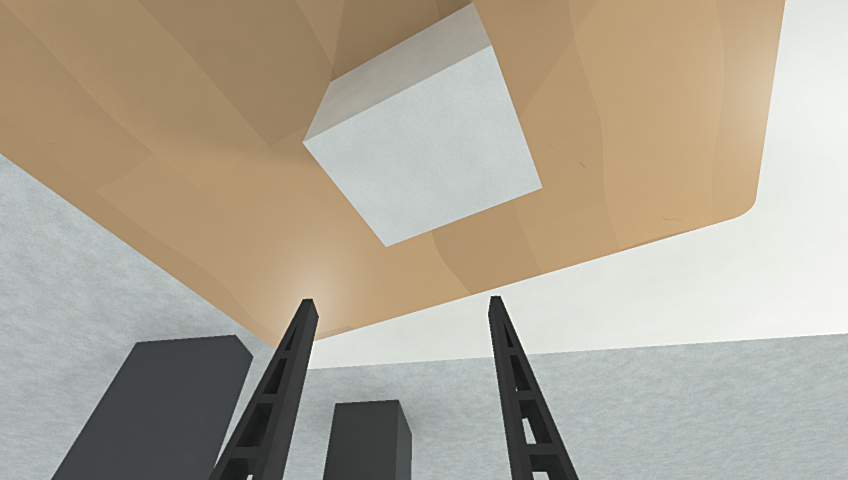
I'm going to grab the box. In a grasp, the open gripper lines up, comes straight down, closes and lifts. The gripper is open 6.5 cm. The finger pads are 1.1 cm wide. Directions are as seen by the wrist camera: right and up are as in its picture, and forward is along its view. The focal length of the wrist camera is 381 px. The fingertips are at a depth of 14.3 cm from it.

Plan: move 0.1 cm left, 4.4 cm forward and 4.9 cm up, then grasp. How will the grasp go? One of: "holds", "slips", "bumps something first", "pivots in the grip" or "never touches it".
bumps something first

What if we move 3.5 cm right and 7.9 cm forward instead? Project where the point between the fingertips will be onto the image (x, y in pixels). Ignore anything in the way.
(469, 282)

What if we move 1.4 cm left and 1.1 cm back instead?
(359, 312)

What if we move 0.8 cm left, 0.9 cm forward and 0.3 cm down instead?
(383, 310)

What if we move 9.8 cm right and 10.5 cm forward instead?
(561, 278)
